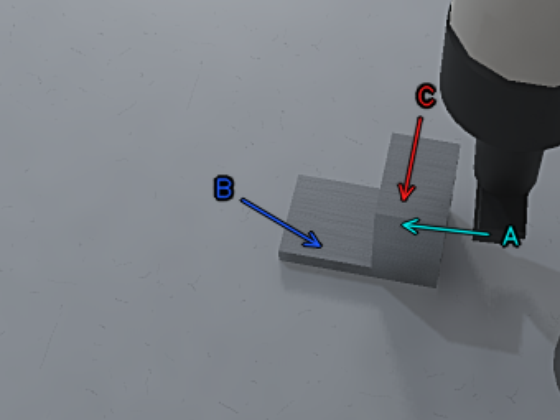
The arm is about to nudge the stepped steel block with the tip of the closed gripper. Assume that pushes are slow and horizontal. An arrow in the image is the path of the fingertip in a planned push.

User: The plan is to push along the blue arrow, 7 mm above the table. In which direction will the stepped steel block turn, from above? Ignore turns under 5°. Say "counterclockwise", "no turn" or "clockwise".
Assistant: counterclockwise
